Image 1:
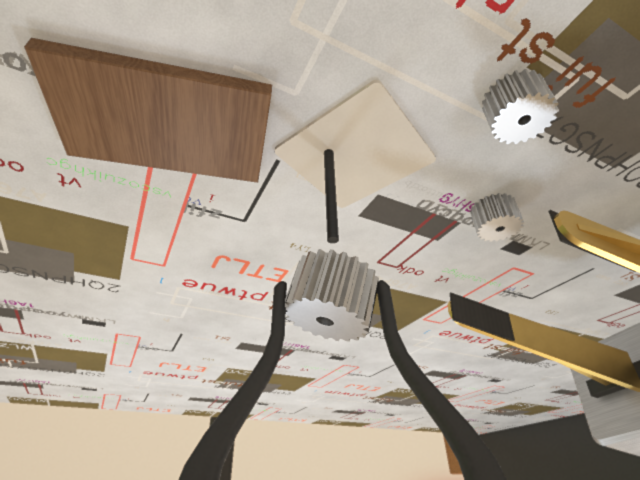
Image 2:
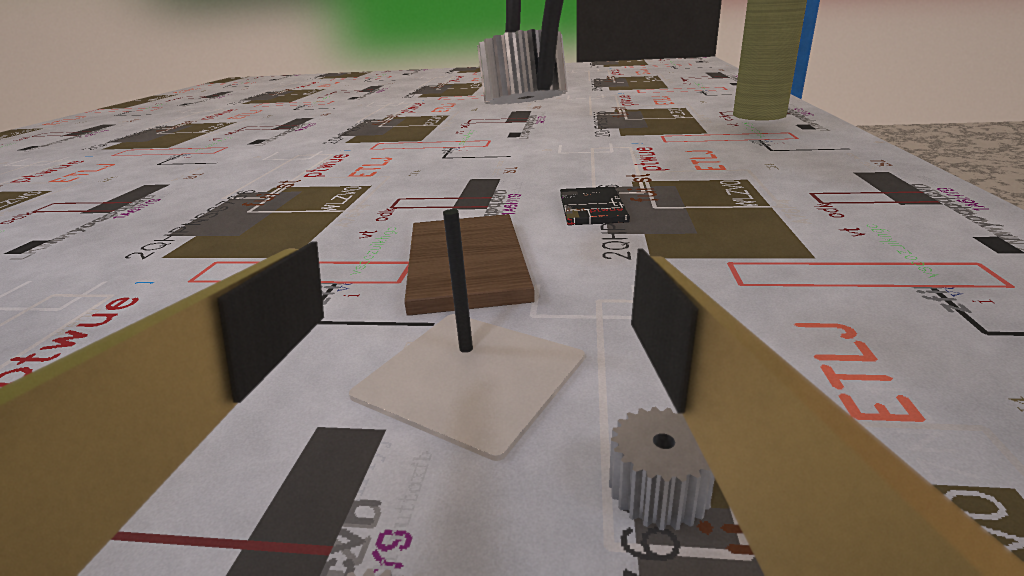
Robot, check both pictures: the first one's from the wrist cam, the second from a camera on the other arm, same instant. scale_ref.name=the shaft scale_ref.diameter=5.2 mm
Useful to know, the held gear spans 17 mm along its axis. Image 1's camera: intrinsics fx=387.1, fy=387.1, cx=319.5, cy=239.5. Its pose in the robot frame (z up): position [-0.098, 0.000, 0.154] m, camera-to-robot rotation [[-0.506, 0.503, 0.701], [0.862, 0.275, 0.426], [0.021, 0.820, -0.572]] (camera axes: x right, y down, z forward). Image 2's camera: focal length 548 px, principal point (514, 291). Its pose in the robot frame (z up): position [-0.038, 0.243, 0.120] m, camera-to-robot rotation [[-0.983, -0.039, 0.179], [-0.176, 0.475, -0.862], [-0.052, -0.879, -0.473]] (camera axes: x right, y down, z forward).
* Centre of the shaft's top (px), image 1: (333, 240)
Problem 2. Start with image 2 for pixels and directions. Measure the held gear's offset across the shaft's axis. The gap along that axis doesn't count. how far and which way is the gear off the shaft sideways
27 mm right
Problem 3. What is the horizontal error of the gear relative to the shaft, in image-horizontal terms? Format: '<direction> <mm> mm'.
right 27 mm
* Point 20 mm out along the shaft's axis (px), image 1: (335, 280)
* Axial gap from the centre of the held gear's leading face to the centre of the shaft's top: 33 mm
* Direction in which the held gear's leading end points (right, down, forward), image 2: [0.12, 0.97, 0.22]
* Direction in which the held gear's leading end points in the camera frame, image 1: [0.26, -0.78, 0.57]
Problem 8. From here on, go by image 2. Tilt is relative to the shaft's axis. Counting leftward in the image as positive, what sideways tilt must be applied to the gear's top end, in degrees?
-3°
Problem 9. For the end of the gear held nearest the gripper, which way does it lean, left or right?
left
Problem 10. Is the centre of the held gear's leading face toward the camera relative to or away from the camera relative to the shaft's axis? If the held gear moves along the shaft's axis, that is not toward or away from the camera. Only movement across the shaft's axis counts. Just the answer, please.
Away
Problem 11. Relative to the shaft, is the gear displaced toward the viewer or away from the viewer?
Away from the viewer
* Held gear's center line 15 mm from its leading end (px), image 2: (520, 47)
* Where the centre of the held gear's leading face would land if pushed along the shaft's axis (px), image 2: (529, 197)
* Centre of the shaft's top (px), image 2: (450, 211)
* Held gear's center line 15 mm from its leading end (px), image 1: (326, 315)
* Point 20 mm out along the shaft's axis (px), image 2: (443, 151)
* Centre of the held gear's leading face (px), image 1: (337, 274)
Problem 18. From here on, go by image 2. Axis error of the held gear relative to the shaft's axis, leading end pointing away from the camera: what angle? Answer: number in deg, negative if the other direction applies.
-16
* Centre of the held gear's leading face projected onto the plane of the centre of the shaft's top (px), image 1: (333, 196)
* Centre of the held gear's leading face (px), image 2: (525, 97)
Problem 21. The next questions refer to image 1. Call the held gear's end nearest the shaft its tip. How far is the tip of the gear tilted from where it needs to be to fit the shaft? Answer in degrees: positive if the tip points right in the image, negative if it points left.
+16°
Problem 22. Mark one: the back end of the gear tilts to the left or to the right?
left
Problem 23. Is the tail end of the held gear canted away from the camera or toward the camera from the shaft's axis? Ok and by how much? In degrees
Toward, 2 degrees
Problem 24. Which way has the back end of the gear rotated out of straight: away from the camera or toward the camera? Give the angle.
Toward the camera, 2°
